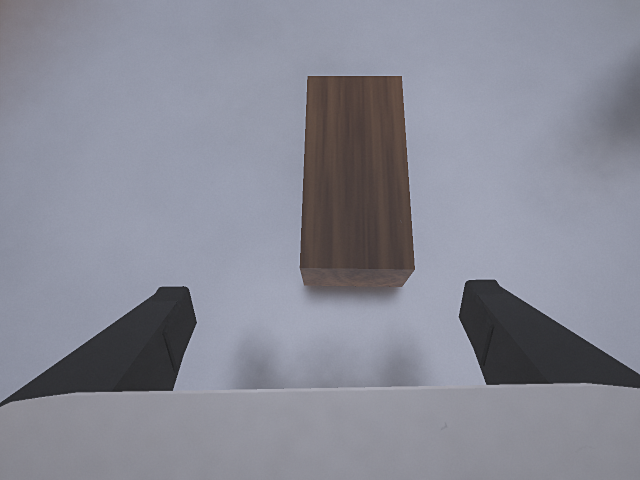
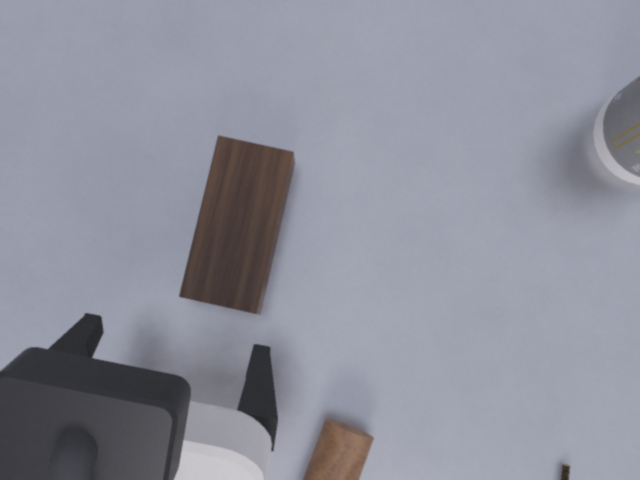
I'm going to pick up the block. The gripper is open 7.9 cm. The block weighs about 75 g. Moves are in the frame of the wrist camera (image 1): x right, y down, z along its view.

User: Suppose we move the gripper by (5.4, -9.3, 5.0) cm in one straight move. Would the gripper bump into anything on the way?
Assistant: No.
